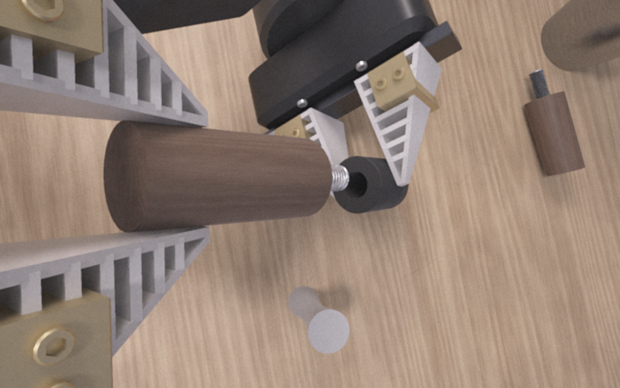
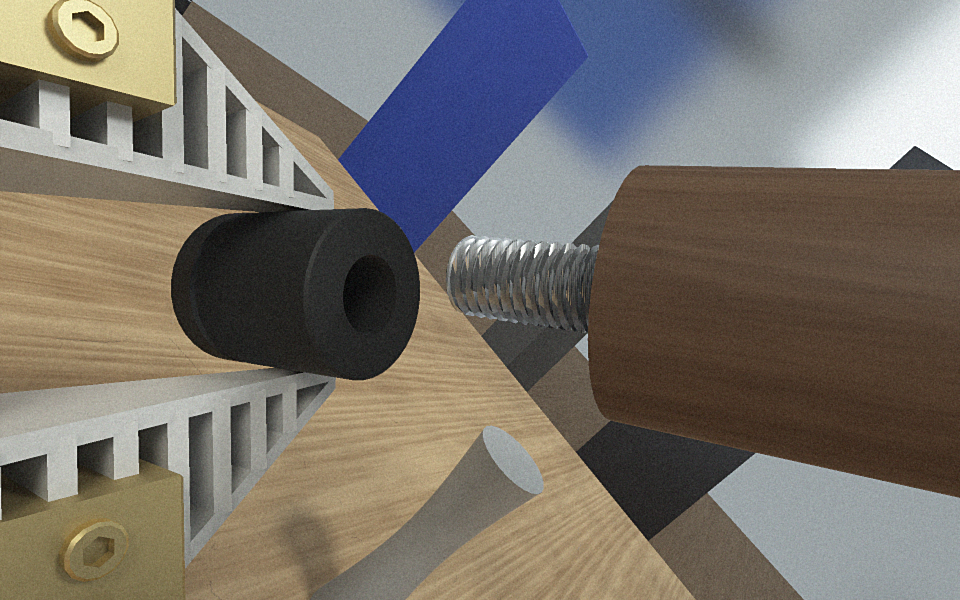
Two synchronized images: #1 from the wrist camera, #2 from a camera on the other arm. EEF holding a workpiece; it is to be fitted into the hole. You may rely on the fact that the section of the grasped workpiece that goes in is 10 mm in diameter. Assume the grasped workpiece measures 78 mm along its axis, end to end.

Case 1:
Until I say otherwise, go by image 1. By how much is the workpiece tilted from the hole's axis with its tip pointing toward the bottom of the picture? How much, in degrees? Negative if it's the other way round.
0

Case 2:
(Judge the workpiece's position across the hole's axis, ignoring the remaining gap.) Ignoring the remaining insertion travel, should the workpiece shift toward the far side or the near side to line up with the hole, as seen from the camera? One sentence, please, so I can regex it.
It should shift toward the far side.

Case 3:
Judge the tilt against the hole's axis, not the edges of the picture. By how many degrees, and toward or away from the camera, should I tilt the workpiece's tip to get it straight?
4 degrees, away from the camera.

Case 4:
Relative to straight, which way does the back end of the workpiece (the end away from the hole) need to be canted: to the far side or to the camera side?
Camera side
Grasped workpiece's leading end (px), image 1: (338, 178)
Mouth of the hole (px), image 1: (355, 184)
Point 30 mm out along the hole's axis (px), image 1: (313, 186)
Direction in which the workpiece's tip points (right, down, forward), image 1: [0.66, -0.03, 0.75]
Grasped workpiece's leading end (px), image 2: (466, 275)
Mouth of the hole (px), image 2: (371, 294)
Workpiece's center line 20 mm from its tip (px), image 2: (624, 293)
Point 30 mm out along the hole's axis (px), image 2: (571, 307)
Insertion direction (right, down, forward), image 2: [-0.87, -0.05, 0.49]
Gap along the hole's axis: 16.8 mm
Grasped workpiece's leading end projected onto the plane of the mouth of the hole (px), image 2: (363, 271)
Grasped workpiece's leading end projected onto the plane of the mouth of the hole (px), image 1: (360, 178)
